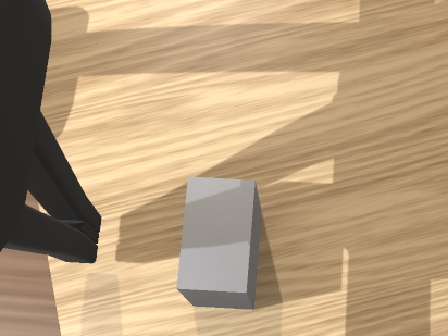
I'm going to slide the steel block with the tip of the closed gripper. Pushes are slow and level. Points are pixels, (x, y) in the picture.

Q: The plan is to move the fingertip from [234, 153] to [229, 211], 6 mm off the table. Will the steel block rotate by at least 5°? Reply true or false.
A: false
